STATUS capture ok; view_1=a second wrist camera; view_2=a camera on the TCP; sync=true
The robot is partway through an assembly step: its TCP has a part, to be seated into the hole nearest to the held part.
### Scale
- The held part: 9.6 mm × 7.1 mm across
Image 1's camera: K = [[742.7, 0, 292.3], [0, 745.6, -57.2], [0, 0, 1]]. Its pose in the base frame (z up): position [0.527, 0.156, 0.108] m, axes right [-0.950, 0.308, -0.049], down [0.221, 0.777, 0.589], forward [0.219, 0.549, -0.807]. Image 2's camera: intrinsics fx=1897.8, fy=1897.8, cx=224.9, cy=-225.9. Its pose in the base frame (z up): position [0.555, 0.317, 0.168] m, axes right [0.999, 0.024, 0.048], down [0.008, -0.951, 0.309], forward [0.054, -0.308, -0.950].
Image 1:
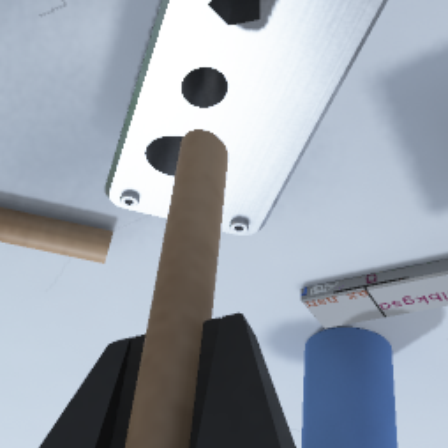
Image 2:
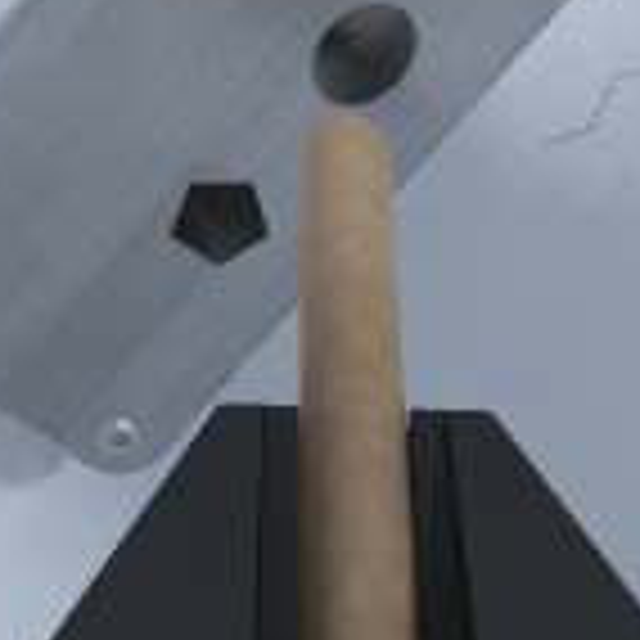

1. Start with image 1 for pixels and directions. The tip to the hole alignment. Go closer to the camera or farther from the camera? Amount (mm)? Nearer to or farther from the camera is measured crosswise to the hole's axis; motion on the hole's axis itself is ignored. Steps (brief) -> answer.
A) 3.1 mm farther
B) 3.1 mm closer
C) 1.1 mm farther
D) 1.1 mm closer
Image 1: tip at (204, 151), hole at (204, 87)
Image 2: tip at (345, 164), hole at (364, 55)
Let g be the gap along the axis, d the offset away from image 1's camera, and s the offset to the right in image 1
s ≈ 2.0 mm
In image 1 it looks 9.6 mm out along the axis: 0.74 g + 0.67 d - 0.01 s = 9.6
In image 2 it looks 8.0 mm out along the axis: 0.46 g - 0.63 d - 0.63 s = 8.0
Solving: g = 15.8 mm, d = -3.1 mm
=> A

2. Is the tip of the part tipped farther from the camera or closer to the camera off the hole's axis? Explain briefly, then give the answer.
Tip at (204, 151)
30 mm back along its center line: (179, 330)
If it were straight, that would be at (170, 348)
The difference has a component of 16.5 px closer to the camera
At about 3.95 px/mm, that's 16.5 / 3.95 = 4.2 mm
Its back end leans asin(4.2 / 30) = 8° that way, so its tip points farther from the camera
=> farther

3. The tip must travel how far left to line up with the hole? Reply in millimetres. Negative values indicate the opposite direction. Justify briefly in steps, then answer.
Tip at (204, 151), hole at (204, 87)
Gap along the axis ≈ 15.8 mm
Pushed straight in, it lands at (217, 77)
Its miss has a component of 11.4 px right
Scale that way ≈ 5.71 px/mm
Offset = 11.4 / 5.71 = 2.0 mm
=> 2.0

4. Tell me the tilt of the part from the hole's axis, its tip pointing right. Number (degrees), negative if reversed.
-1

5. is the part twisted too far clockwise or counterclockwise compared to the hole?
counterclockwise
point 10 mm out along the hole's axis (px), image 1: (195, 132)
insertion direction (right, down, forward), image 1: [0.05, -0.59, 0.81]
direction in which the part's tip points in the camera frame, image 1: [0.00, -0.48, 0.88]
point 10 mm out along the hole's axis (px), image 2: (378, 109)
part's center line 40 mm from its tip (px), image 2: (356, 558)
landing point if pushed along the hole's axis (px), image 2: (325, 73)

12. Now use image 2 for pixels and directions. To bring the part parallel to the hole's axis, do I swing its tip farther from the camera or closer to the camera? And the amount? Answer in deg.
farther, 5°

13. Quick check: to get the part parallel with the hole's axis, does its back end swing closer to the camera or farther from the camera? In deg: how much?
closer, 5°

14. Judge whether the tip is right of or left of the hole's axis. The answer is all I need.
left

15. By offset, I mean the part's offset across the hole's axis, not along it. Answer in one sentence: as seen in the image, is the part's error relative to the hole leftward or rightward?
Its error is leftward.
